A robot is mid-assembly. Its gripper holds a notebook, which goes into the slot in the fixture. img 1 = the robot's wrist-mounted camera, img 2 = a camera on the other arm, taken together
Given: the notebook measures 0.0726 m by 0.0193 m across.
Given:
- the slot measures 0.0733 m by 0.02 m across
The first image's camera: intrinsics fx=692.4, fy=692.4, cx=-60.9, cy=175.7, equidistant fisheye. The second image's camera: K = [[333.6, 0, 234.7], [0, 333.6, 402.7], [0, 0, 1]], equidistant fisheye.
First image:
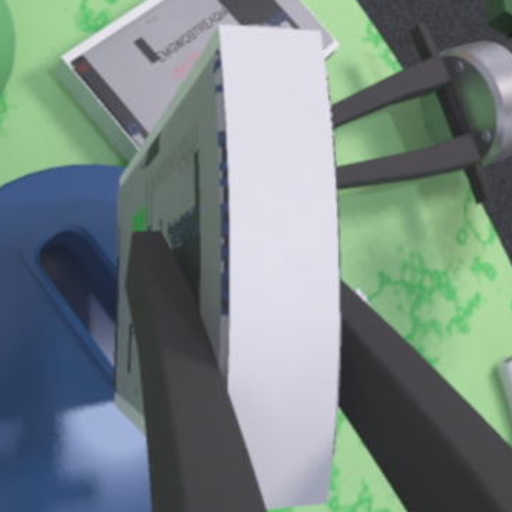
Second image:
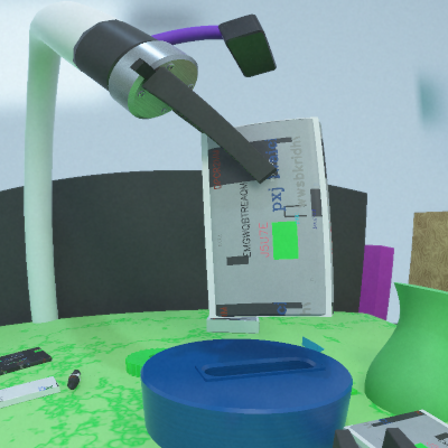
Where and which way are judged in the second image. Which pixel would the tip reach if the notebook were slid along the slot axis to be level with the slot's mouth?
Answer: (269, 368)

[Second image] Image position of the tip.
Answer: (272, 315)

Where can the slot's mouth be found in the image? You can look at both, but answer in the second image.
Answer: (261, 365)

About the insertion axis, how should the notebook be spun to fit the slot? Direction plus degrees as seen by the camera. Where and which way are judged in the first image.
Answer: CCW 38°

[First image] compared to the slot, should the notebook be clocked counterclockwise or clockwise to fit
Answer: counterclockwise

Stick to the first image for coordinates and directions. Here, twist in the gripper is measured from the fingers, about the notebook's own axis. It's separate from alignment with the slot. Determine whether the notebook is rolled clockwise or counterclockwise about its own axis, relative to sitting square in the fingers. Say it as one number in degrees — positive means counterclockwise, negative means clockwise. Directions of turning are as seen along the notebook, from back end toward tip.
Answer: -3

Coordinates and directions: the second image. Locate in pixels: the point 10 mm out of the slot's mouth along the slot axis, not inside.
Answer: (262, 350)

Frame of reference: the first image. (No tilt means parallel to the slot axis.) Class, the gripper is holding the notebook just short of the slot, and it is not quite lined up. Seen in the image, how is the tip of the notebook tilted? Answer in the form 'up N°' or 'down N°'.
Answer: up 6°

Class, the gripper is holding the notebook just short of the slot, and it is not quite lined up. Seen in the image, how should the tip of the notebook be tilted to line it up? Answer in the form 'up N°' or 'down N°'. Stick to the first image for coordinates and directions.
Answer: down 6°

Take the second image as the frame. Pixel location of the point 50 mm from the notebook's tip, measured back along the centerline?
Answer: (268, 232)

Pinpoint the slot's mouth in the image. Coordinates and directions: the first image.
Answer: (113, 317)

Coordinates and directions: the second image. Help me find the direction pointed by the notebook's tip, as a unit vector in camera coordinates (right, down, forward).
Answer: [0.05, 0.95, 0.31]

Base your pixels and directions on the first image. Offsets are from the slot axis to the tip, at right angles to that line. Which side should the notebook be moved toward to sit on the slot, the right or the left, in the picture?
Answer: left

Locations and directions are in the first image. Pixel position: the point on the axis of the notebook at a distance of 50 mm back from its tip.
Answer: (180, 282)

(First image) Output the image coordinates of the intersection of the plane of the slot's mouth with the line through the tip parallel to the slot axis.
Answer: (121, 302)

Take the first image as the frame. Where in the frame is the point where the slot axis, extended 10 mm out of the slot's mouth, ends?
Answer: (119, 314)

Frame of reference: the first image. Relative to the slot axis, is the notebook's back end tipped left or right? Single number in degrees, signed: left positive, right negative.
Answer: 6

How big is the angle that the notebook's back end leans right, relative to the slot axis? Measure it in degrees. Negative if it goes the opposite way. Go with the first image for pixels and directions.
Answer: -6

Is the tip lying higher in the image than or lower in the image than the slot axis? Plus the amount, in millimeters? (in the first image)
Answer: higher, 5.2 mm

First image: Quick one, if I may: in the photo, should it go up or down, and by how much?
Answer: Down, 5.2 mm

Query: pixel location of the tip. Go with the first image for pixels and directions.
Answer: (145, 289)
